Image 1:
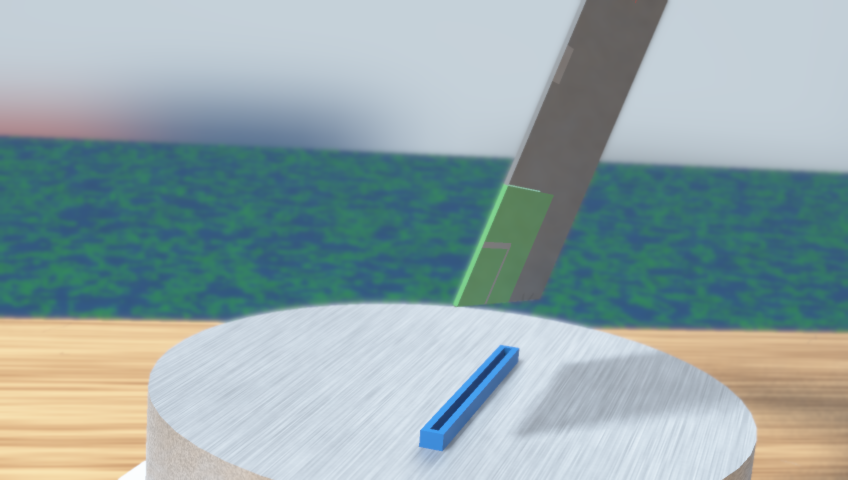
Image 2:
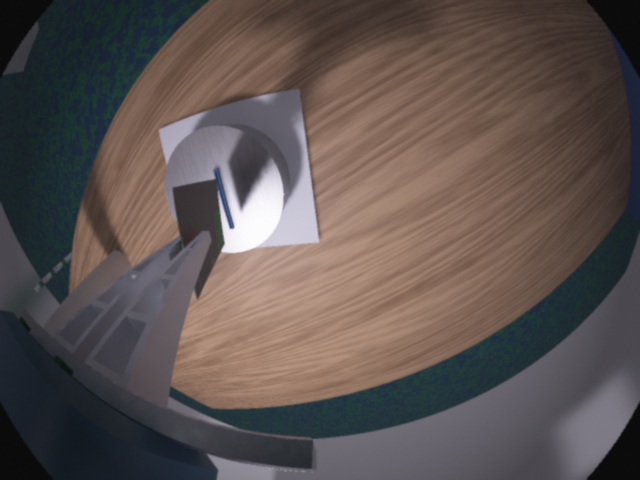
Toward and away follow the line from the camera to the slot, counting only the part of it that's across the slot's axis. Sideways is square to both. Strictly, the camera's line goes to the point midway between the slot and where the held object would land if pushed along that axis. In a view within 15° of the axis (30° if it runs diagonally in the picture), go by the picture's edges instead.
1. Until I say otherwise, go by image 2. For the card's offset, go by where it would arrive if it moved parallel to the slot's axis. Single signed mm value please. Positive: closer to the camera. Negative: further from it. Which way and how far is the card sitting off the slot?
2.1
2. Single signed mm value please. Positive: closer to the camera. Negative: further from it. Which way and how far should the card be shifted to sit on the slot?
-2.1
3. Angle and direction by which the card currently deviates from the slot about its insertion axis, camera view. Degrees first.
6° clockwise
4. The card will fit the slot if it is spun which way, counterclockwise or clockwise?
counterclockwise
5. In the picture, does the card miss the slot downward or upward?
It misses downward in the picture.
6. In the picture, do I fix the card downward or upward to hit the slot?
Fix it upward in the picture.
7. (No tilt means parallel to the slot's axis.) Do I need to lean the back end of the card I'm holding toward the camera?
No.
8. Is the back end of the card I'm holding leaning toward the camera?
Yes.
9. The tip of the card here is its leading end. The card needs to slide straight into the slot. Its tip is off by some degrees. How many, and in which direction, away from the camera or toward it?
19 degrees, away from the camera.
